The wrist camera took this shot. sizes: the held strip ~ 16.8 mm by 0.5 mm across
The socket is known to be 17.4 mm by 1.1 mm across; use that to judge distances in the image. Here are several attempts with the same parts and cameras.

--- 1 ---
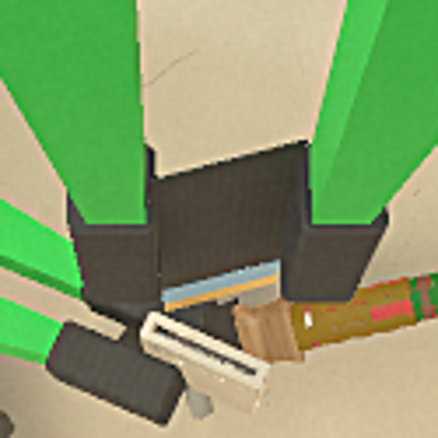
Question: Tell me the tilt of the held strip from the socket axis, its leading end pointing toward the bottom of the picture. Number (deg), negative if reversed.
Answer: 0
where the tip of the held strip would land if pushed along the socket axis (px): (219, 317)

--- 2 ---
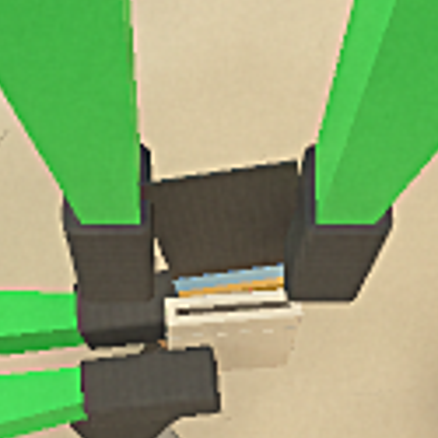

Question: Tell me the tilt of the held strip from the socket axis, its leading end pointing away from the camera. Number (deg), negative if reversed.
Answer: 10
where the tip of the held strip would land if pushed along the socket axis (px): (234, 307)

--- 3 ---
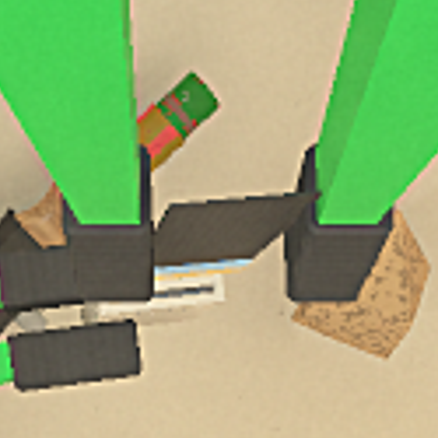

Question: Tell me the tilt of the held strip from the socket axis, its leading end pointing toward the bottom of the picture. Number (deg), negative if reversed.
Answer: -1
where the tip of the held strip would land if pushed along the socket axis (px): (160, 294)

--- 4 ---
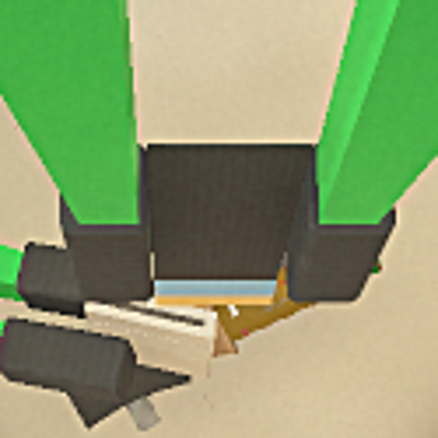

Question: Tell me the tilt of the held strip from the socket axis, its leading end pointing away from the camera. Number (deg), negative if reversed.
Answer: 0
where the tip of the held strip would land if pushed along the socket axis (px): (210, 331)

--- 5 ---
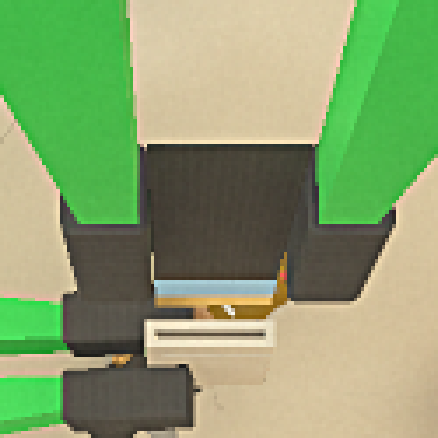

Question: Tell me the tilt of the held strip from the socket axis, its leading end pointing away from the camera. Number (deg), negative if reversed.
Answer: 0
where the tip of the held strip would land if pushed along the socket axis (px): (210, 333)
